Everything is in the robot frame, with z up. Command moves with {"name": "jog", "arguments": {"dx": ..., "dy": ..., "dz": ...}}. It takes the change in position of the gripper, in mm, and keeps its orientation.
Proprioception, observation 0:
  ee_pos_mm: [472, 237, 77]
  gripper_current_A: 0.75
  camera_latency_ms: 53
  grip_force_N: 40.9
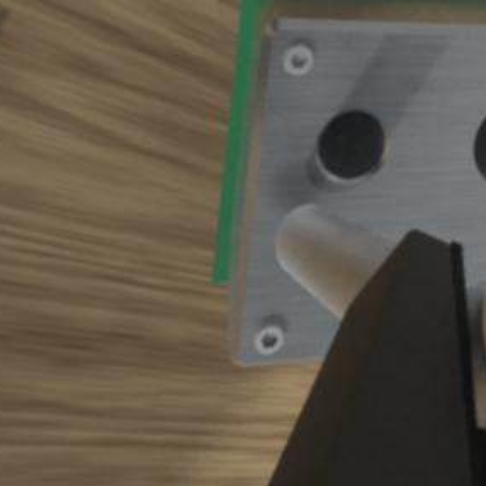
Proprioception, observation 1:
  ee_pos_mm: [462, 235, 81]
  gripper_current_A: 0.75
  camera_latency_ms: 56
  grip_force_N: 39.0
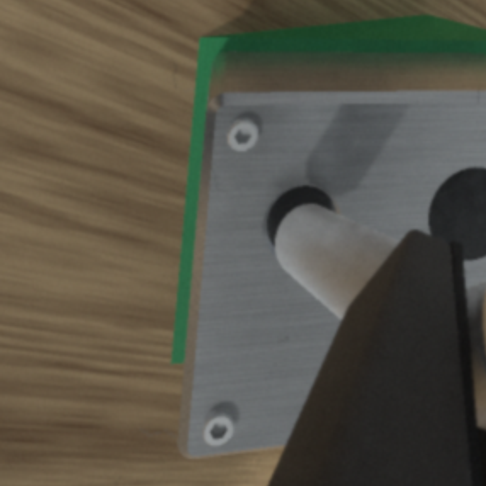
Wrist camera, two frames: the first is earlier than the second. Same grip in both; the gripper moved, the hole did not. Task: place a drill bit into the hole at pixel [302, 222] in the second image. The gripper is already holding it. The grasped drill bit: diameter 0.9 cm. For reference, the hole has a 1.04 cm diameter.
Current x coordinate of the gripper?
462
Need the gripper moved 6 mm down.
{"name": "jog", "arguments": {"dx": 0, "dy": 0, "dz": -6}}
